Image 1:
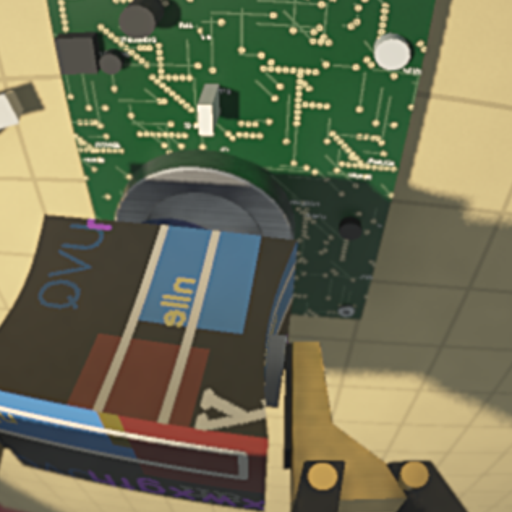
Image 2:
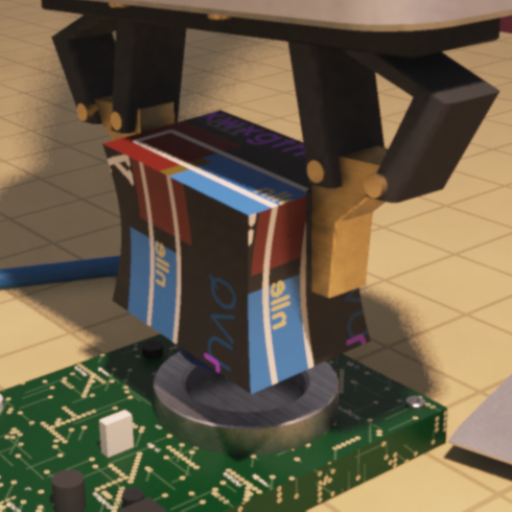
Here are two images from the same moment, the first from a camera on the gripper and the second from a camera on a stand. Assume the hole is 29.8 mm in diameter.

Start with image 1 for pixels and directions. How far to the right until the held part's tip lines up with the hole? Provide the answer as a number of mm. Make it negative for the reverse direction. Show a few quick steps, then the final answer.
Tip at (178, 264), hole at (202, 240)
Gap along the axis ≈ 12.7 mm
Pushed straight in, it lands at (188, 225)
Its miss has a component of 16.8 px to the left
Scale that way ≈ 4.03 px/mm
Offset = 16.8 / 4.03 = 4.2 mm
So: +4.2
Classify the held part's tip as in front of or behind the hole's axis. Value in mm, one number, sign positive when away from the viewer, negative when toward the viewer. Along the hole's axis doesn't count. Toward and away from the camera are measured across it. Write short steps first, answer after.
Image 1: tip at (178, 264), hole at (202, 240)
Image 2: tip at (235, 343), hole at (245, 379)
Let g be the gap along the axis, d the offset away from image 1's camera, and s the offset to the right in image 1
s ≈ -4.2 mm
In image 1 it looks 6.4 mm out along the axis: 0.73 g + 0.68 d + 0.01 s = 6.4
In image 2 it looks -2.1 mm across the axis (right is positive): 0.91 d - 0.42 s = -2.1
Solving: g = 12.8 mm, d = -4.2 mm
So: -4.2
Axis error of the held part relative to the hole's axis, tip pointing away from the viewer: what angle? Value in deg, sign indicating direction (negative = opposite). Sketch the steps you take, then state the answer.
Tip at (178, 264)
30 mm back along its center line: (142, 374)
If it were straight, that would be at (151, 377)
The difference has a component of 1.5 px toward the viewer
At about 2.4 px/mm, that's 1.5 / 2.4 = 0.6 mm
Its back end leans asin(0.6 / 30) = 1° that way, so its tip points away from the viewer
So: +1
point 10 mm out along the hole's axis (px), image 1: (195, 270)
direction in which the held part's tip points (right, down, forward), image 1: [0.11, -0.73, 0.67]
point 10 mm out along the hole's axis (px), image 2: (244, 342)
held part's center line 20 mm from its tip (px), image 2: (234, 269)
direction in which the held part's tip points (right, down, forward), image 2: [0.06, 0.92, 0.40]
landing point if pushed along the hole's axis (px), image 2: (236, 390)
